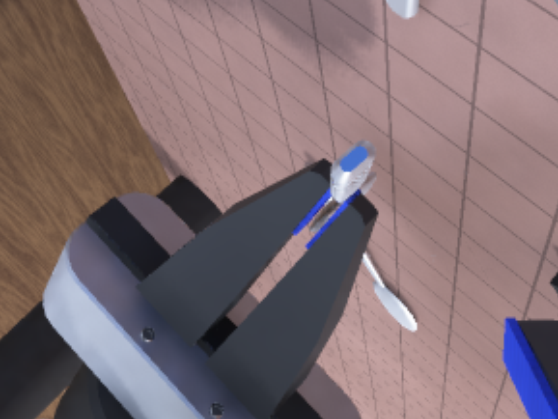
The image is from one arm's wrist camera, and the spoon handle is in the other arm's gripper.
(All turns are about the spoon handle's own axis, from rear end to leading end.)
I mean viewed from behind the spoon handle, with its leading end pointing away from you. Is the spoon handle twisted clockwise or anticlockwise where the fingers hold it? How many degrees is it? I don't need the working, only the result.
4 degrees anticlockwise
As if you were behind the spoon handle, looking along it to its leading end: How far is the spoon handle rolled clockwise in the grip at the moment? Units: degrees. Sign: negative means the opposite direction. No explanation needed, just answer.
-4
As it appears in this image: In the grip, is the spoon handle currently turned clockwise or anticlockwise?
clockwise
